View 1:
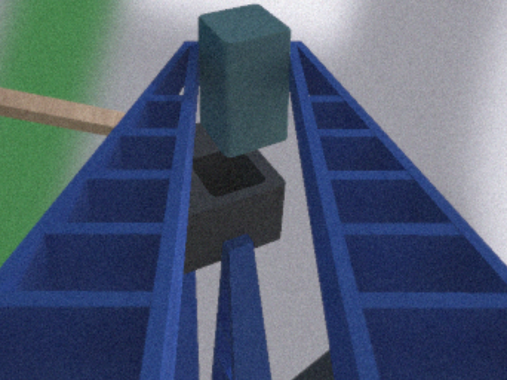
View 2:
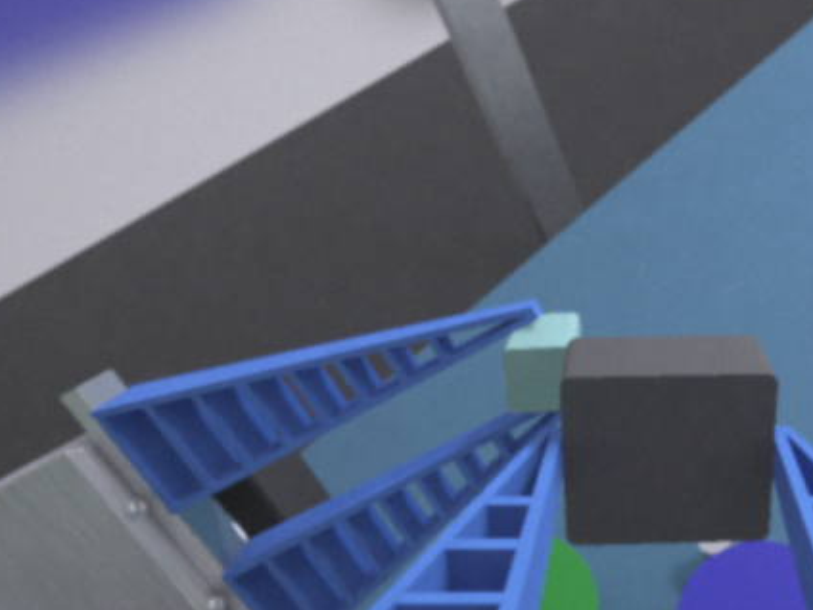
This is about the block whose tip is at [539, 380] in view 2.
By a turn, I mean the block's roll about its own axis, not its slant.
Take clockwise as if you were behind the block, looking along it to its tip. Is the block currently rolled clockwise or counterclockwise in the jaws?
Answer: Counterclockwise
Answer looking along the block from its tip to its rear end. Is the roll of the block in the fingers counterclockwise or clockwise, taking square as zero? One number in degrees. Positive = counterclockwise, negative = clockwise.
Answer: -26
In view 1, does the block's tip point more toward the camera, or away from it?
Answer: Away
